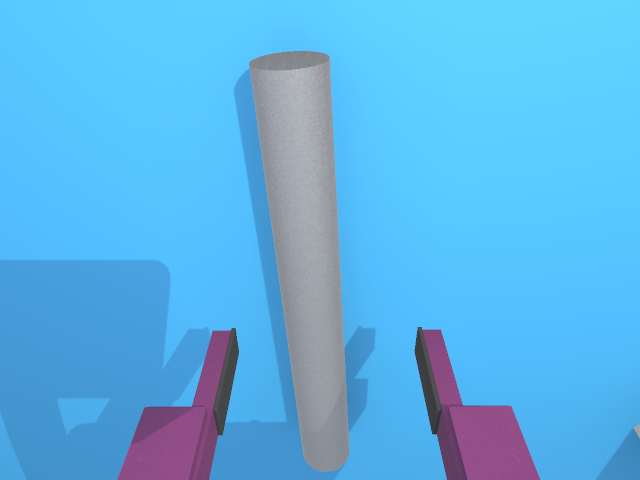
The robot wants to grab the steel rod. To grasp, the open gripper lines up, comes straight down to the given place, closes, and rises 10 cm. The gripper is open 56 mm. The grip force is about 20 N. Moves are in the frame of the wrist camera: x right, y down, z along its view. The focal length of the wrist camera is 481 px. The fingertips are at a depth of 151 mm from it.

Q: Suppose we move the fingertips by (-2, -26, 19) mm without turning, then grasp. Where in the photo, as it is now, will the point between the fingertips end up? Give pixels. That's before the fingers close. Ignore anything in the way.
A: (319, 255)

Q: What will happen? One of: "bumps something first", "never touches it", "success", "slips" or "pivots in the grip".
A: success
